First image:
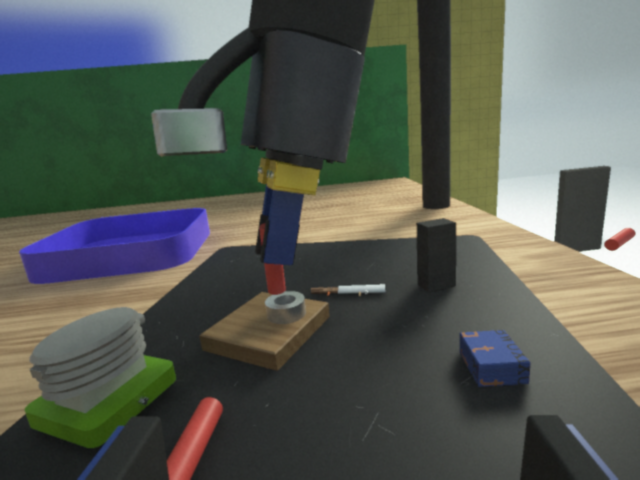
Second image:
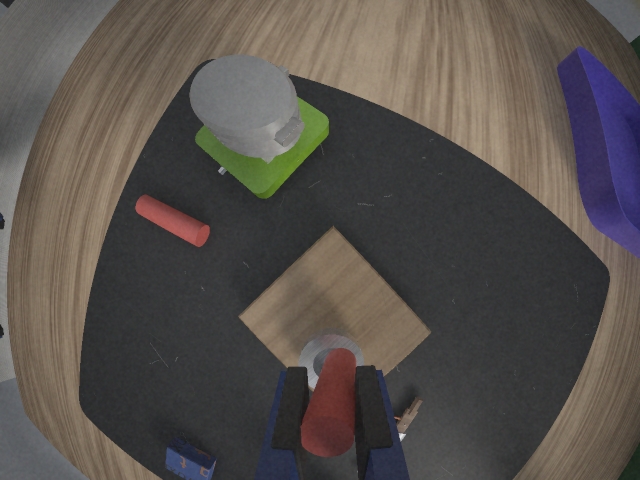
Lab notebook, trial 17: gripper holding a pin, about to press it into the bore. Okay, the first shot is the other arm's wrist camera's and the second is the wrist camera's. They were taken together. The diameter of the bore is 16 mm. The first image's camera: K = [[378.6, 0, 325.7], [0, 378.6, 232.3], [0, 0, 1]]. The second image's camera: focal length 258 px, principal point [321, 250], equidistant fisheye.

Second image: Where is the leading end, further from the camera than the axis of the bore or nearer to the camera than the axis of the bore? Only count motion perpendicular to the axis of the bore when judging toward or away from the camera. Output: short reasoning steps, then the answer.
The second image: leading end at [340, 362], bore at [331, 365]
The first image: leading end at [276, 290], bore at [284, 299]
Let g be the gap along the axis, d the offset away from the second image's camera, and s the offset to the right in the second image
s ≈ 4.0 mm
In the second image it looks -1.1 mm out along the axis: 0.39 g + 0.92 d - 0.04 s = -1.1
In the first image it looks 7.5 mm out along the axis: 0.9 g + 0.1 d + 0.42 s = 7.5
Solving: g = 6.9 mm, d = -3.9 mm
=> Nearer
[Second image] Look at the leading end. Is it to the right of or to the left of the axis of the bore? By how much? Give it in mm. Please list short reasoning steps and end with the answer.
Leading end at [340, 362], bore at [331, 365]
Gap along the axis ≈ 6.9 mm
Pushed straight in, it lands at [340, 356]
Its miss has a component of 9.2 px to the right
Scale that way ≈ 2.34 px/mm
Offset = 9.2 / 2.34 = 3.9 mm
=> Right, 3.9 mm
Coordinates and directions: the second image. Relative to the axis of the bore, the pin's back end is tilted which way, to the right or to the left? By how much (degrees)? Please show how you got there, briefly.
Leading end at [340, 362]
50 mm back along its center line: [325, 437]
If it were straight, that would be at [348, 440]
The difference has a component of 22.9 px to the left
At about 4.47 px/mm, that's 22.9 / 4.47 = 5.1 mm
Its back end leans asin(5.1 / 50) = 6° that way, so its leading end points to the right
=> Left, 6 deg
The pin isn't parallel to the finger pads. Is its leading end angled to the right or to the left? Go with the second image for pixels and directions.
Right
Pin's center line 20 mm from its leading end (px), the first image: [273, 265]
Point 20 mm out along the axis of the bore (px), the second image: [331, 386]
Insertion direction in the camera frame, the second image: [0.03, 0.05, 1.00]
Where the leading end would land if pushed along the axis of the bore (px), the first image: [278, 299]
